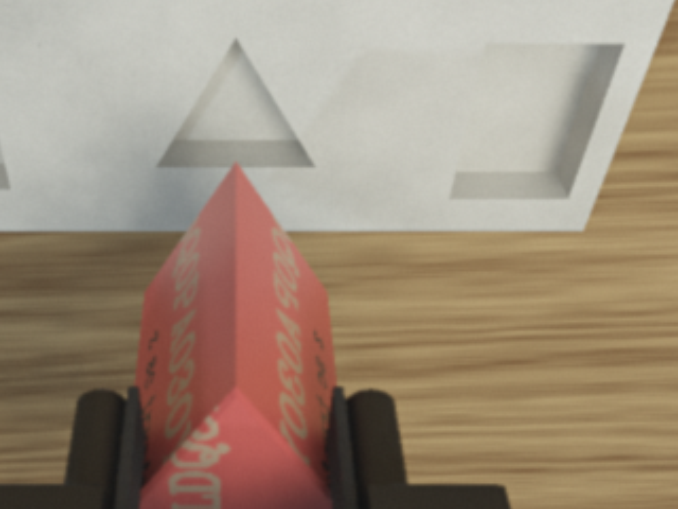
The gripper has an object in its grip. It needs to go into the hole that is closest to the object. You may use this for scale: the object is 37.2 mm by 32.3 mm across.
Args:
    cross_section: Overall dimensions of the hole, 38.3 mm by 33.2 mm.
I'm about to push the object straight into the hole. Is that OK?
Yes. It's lined up and straight, so push it straight in.
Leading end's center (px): (235,250)
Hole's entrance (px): (235,127)
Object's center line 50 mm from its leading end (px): (235,466)
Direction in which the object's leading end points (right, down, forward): [0.00, -0.72, 0.69]
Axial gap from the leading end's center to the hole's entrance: 42 mm
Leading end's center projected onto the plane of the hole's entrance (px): (235,128)
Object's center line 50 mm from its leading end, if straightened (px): (235,467)
